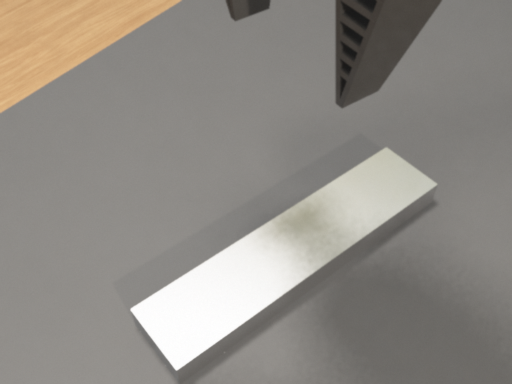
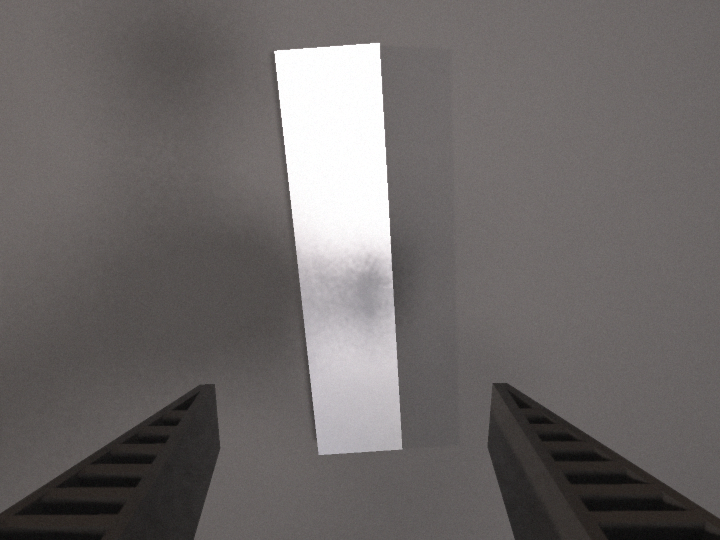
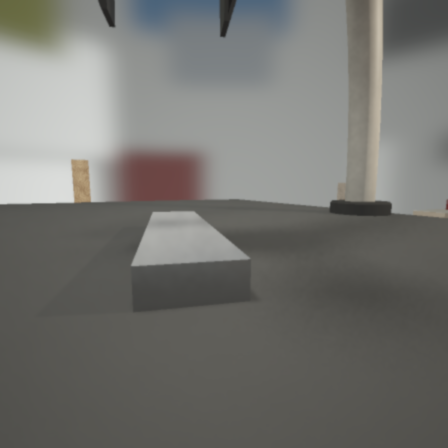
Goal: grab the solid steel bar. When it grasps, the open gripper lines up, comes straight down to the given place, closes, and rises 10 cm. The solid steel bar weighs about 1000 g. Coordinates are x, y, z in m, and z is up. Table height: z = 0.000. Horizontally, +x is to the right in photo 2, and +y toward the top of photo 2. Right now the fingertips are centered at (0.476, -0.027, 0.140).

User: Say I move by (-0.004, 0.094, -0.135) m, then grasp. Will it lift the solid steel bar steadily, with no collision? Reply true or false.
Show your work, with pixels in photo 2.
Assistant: Open fingertips: (264, 38) and (424, 38)
Their height above the table: 0.005 m
Way in: clear.
The fingers overlap it by 0.011 m from their tips.
Width at the pads: 0.041 m
Once gripped, the pads press on it head-on.
Weight: about 1000 g
Center of mass: (345, 266), 0.093 m horizontally from the middle of where it's gripped
That's more twist than the pads can resist.
Answer: false

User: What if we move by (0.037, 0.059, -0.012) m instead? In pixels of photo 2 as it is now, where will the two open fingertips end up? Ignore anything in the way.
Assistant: (370, 165) and (654, 165)

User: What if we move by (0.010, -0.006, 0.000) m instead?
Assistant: (259, 439) and (527, 437)

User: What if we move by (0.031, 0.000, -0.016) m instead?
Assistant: (346, 382) and (590, 381)

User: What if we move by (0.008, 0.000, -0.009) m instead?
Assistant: (257, 397) and (513, 396)

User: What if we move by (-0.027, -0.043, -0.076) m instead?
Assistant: (200, 406) and (370, 406)

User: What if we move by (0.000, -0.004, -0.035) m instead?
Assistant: (244, 364) and (463, 363)
